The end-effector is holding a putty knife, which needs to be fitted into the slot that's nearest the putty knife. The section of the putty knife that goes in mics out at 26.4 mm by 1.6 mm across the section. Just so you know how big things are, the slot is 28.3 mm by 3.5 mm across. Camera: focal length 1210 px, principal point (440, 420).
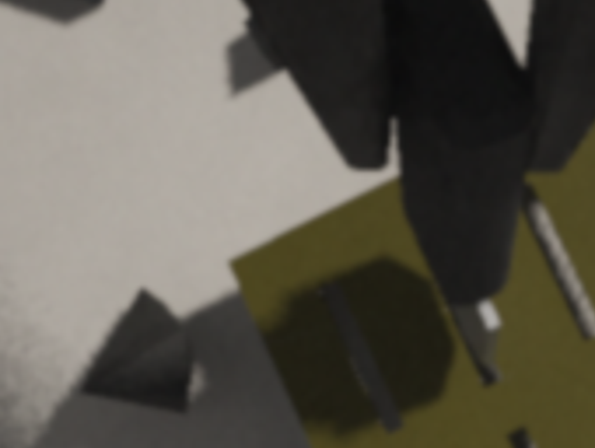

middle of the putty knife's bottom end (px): (453, 305)
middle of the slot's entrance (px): (458, 309)
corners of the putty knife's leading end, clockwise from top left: (435, 272), (440, 271), (472, 338), (467, 340)
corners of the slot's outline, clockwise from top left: (413, 239), (432, 230), (502, 379), (484, 388)
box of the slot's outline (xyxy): [413, 230, 502, 388]
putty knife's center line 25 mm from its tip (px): (454, 258)
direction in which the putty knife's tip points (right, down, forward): [0.01, 0.18, 0.98]
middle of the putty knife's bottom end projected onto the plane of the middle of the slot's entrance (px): (456, 307)
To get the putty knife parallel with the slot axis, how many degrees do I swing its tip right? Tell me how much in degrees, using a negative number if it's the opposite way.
8
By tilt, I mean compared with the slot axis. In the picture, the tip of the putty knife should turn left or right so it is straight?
right
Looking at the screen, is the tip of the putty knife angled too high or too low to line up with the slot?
Too low
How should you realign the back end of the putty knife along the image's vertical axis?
Tilt it down
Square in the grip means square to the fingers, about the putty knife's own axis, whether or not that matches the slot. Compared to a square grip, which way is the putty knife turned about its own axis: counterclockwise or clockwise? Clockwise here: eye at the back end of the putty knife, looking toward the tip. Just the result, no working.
counterclockwise
